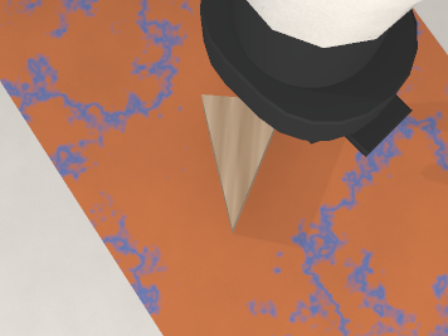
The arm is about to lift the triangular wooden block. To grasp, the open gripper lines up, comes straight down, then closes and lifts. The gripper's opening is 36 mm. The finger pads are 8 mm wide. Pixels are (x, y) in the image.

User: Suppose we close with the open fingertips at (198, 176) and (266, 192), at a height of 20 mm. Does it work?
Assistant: Yes.
